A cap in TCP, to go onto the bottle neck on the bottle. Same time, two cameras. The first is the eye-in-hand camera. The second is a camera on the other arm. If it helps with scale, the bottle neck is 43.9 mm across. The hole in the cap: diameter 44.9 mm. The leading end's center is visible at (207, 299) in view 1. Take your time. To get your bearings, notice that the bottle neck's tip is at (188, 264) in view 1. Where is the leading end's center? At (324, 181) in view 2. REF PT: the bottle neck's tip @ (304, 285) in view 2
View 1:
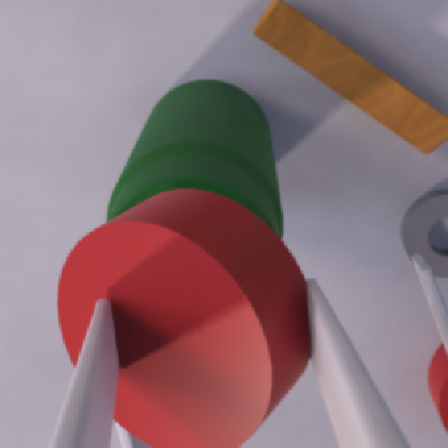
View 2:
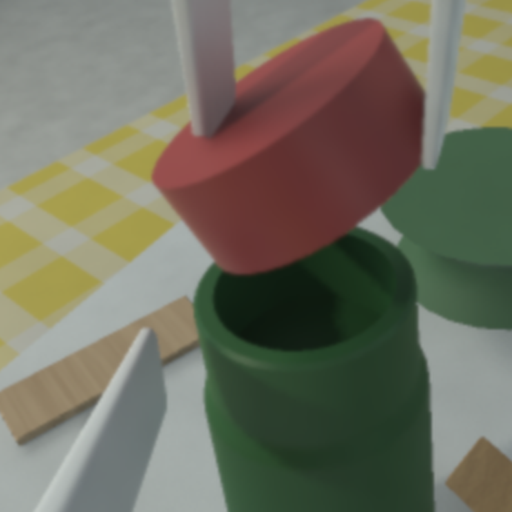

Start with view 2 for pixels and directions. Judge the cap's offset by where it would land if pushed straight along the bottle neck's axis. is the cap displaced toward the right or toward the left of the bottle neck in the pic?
toward the right
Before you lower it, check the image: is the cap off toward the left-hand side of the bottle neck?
No
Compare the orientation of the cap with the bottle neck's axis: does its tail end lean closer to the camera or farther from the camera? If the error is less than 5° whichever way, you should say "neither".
farther
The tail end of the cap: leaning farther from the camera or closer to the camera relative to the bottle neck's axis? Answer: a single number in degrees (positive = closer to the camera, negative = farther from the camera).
-10
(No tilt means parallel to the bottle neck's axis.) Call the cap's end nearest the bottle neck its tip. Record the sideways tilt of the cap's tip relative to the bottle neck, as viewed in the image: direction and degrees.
Right, 27°
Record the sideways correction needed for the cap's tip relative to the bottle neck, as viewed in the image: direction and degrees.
Left, 27°
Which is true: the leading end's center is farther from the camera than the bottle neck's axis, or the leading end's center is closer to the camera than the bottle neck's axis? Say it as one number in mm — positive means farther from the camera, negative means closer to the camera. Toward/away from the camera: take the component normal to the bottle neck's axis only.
0
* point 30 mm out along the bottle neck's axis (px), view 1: (179, 324)
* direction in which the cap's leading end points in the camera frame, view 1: [0.53, -0.26, 0.81]
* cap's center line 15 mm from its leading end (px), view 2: (278, 116)
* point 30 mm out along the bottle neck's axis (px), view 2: (287, 155)
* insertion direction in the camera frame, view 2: [0.08, 0.86, 0.51]
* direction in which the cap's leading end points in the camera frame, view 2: [0.53, 0.78, 0.33]
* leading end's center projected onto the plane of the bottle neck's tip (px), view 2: (334, 281)
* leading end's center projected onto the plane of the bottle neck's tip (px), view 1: (211, 254)
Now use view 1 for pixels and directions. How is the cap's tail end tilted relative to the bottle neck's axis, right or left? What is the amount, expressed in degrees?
left, 28°
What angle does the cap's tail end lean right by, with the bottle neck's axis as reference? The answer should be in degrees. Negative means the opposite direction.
-28
